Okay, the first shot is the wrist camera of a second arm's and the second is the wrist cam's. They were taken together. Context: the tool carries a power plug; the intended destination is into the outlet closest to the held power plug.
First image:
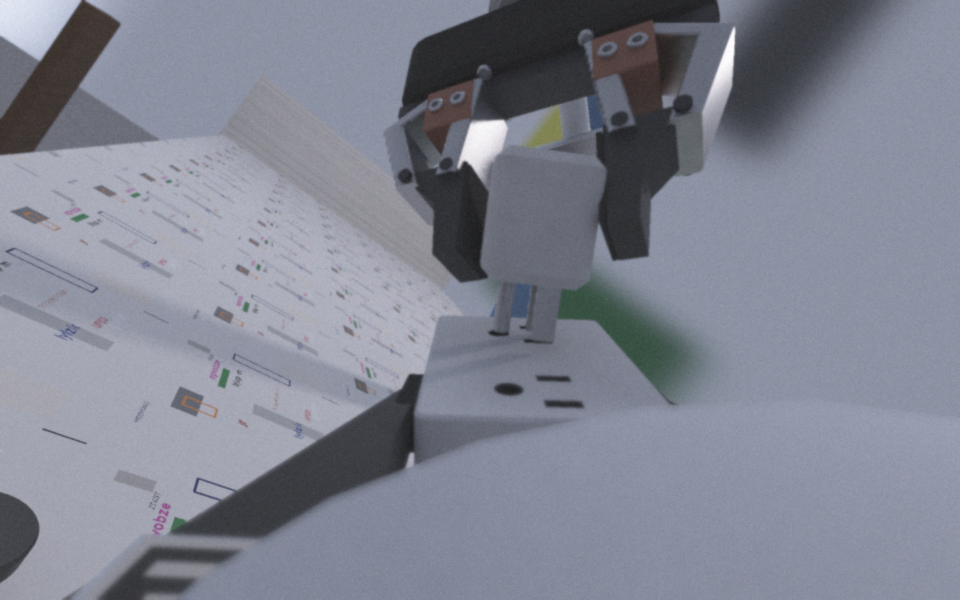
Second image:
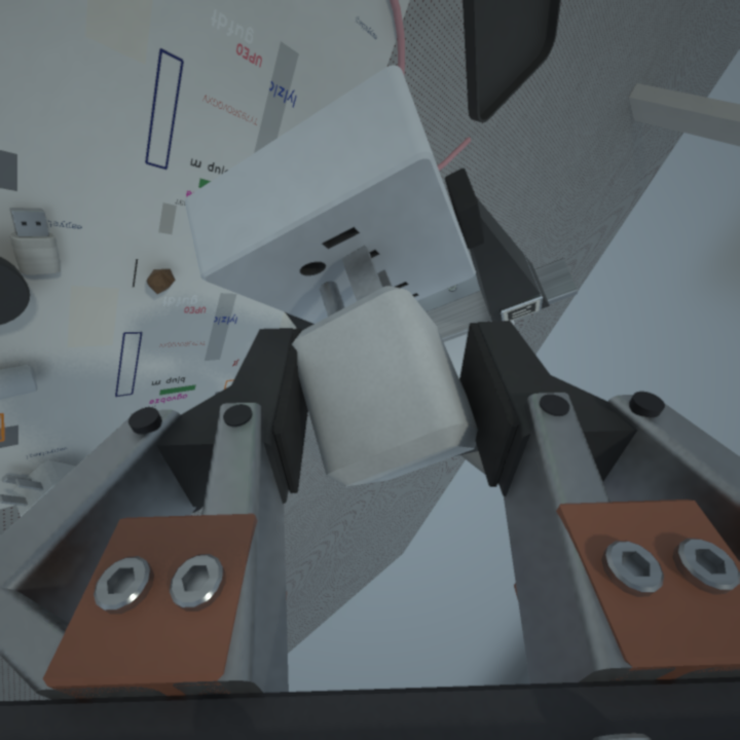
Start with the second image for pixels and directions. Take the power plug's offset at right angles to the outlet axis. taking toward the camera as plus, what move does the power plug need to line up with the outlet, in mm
+5.9 mm

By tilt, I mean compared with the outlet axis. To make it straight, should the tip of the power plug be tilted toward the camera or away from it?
The tip should be tilted 8.1° toward the camera.

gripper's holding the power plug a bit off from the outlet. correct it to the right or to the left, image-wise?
to the left

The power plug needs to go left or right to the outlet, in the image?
Left

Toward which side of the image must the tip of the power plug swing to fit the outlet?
Right
